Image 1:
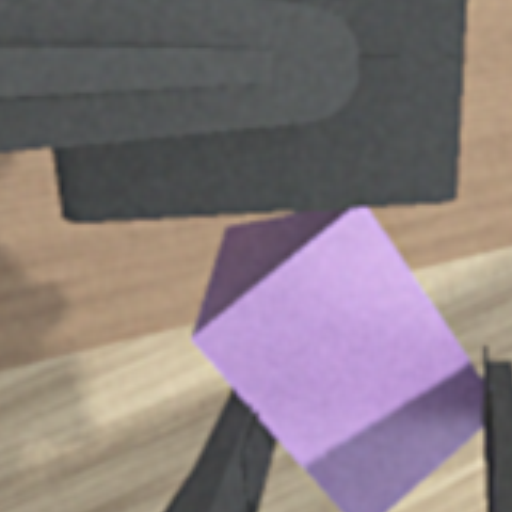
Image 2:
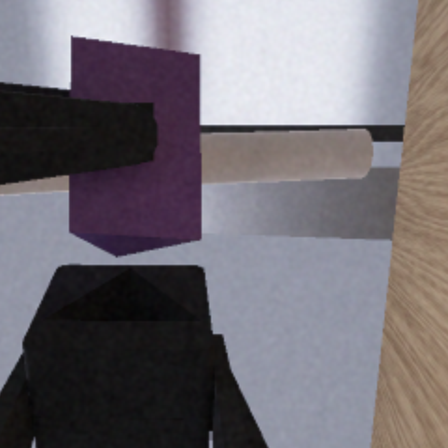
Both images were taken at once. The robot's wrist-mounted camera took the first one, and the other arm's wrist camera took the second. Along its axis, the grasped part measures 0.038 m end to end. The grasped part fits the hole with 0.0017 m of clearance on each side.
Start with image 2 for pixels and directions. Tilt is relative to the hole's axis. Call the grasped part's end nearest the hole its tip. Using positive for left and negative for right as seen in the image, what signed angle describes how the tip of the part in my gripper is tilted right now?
2°

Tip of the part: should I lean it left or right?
Right.

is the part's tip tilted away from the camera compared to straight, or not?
no

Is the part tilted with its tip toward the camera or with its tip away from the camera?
It's tilted 32° with its tip toward the camera.

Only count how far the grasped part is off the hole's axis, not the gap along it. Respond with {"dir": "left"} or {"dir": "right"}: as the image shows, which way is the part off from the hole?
{"dir": "right"}
